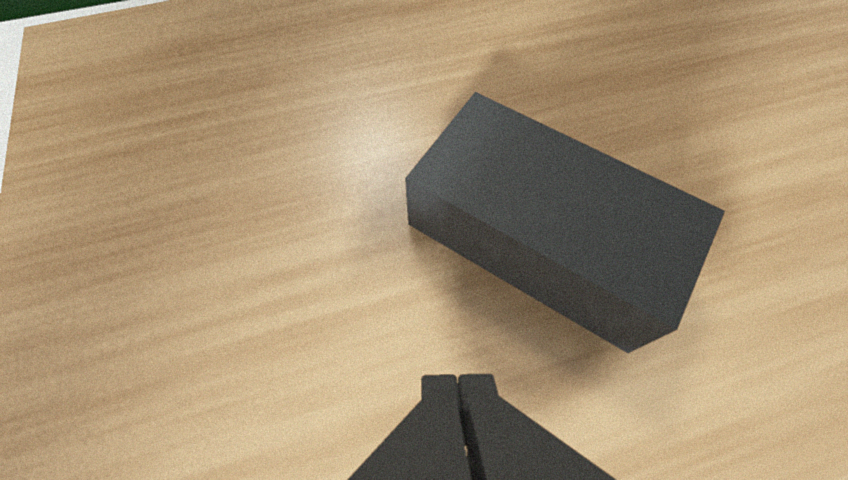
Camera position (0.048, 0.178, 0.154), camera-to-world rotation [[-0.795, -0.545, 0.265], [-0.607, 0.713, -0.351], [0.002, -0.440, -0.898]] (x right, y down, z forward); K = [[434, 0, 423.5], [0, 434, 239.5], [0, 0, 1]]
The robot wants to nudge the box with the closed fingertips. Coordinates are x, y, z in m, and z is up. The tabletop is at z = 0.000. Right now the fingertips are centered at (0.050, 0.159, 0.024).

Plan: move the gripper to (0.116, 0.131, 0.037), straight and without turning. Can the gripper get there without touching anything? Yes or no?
Yes

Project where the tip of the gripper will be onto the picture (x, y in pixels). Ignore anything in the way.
(342, 182)

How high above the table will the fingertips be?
0.037 m

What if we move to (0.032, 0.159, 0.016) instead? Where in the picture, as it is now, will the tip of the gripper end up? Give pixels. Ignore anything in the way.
(505, 434)

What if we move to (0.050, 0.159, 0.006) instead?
(453, 398)
